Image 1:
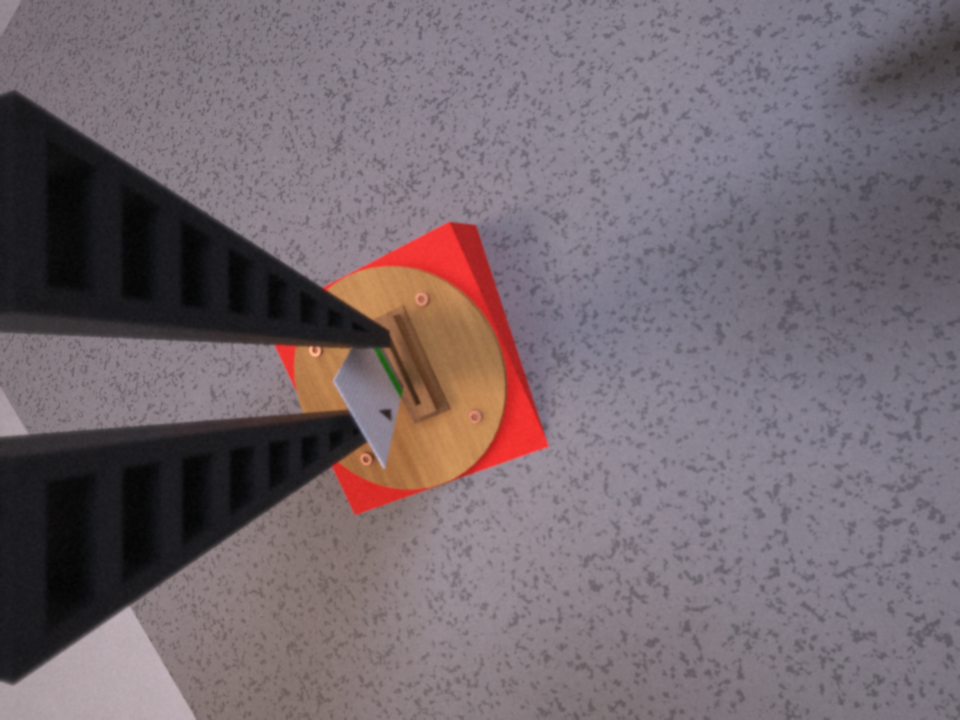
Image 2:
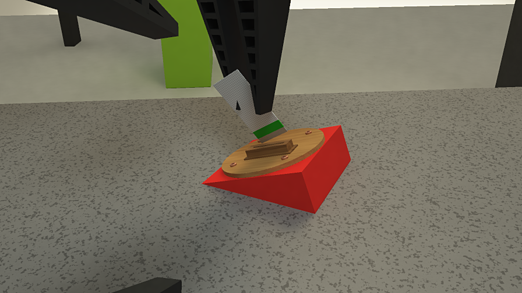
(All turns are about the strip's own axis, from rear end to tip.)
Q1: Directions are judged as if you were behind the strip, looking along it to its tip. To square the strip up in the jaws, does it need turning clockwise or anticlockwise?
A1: clockwise
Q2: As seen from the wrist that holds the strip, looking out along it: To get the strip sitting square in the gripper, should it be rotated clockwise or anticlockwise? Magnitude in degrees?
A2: clockwise, 24 degrees
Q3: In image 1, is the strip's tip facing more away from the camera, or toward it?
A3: away
